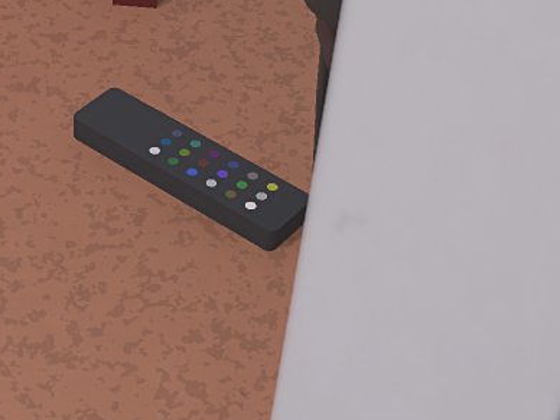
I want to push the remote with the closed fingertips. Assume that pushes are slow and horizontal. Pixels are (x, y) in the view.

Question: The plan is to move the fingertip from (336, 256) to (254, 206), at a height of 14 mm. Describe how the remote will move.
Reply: It slides along with almost no turn.
